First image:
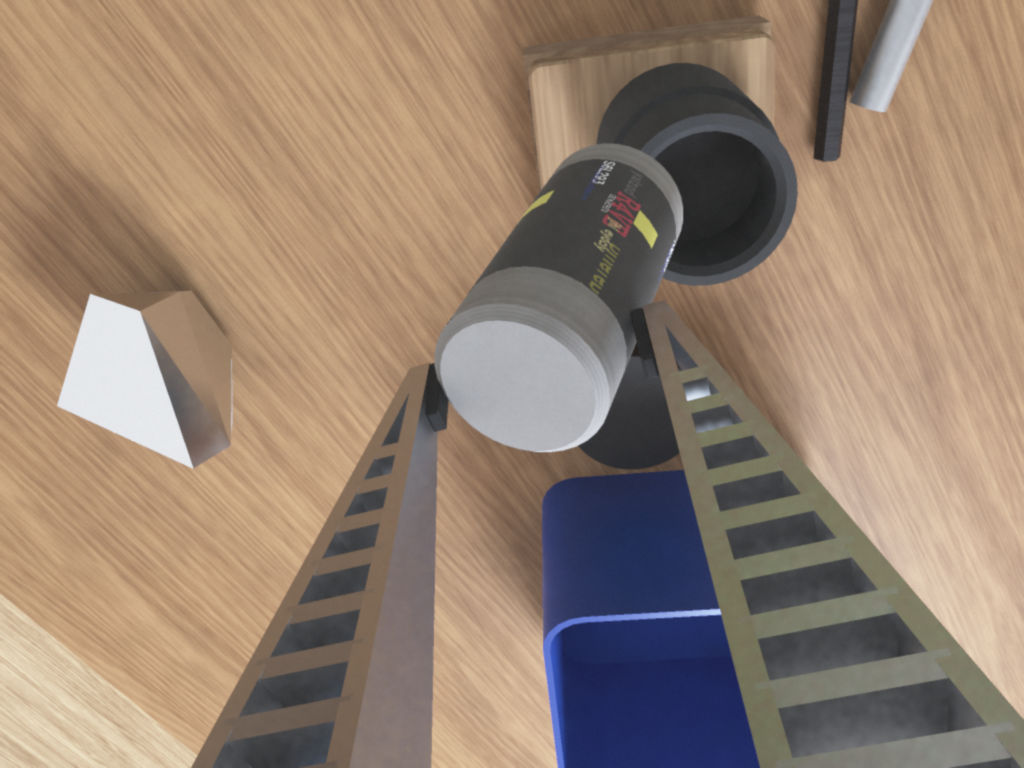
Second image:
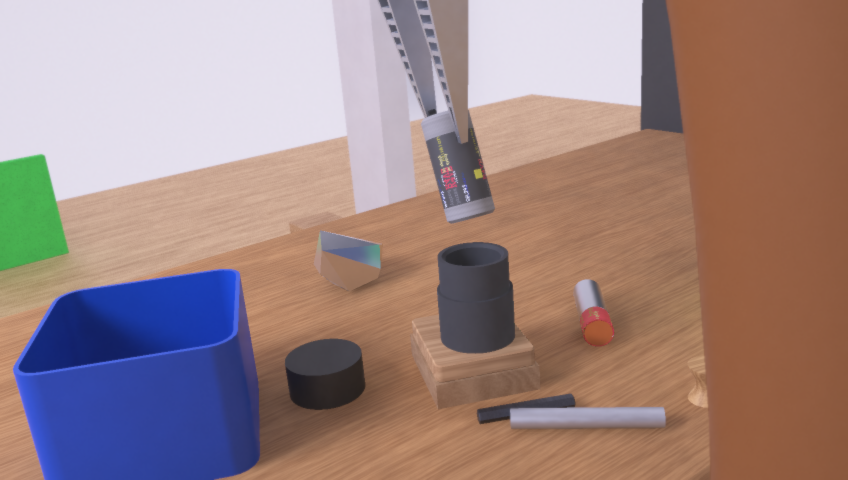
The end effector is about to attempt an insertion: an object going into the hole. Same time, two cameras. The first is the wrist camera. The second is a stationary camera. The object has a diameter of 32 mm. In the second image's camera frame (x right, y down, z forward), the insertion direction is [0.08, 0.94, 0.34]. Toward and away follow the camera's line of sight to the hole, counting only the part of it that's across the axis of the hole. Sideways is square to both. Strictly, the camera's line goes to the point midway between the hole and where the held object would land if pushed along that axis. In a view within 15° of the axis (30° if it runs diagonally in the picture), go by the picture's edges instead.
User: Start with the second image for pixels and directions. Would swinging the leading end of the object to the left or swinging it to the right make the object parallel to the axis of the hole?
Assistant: left
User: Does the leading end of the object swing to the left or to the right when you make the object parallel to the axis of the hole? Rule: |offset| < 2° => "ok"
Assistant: left
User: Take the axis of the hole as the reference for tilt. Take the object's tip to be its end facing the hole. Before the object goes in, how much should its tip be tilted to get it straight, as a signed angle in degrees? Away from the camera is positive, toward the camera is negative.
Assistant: +17.0°
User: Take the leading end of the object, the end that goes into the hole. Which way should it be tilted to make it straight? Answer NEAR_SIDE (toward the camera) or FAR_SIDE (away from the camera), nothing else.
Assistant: FAR_SIDE
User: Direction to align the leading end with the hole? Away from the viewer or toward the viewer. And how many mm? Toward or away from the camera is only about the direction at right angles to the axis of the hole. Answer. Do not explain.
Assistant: toward, 24.6 mm
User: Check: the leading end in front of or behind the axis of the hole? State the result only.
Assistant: behind
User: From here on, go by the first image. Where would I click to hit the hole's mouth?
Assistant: (707, 204)
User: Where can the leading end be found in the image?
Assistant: (615, 206)
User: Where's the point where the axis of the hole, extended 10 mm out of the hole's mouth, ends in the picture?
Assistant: (714, 217)
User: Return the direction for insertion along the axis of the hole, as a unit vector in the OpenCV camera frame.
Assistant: [0.03, -0.50, 0.87]
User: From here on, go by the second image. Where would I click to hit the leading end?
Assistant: (471, 218)
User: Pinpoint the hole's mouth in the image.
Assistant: (472, 254)
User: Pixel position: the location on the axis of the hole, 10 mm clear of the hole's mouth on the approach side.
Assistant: (471, 239)
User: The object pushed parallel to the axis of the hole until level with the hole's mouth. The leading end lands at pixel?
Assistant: (473, 240)
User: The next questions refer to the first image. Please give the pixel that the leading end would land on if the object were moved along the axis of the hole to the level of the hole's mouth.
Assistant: (610, 186)
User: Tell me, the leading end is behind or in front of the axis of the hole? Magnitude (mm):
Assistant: in front, 14.4 mm
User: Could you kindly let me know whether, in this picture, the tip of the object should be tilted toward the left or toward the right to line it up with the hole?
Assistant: The tip should be tilted toward the left.
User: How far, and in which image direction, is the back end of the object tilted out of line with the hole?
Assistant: 20.4° to the left
